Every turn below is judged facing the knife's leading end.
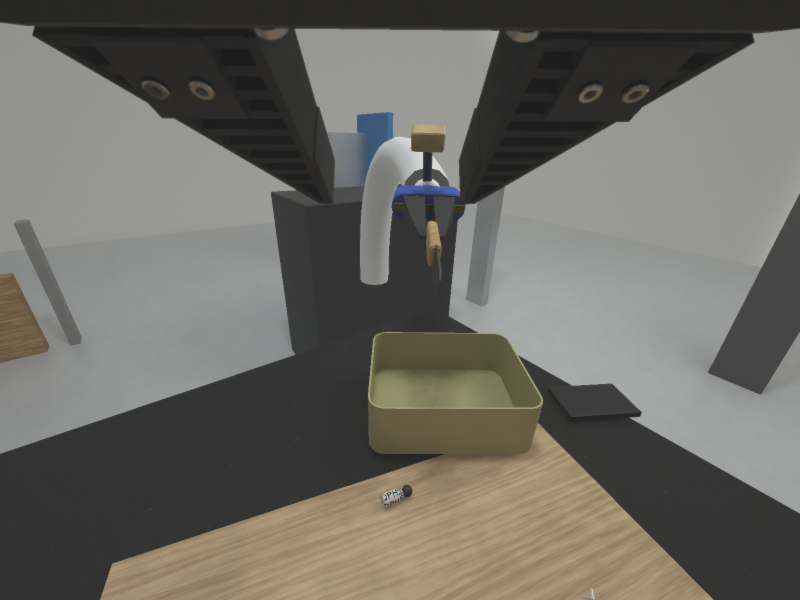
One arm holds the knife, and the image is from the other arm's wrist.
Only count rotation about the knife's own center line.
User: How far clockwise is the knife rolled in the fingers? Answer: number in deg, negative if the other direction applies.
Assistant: 4
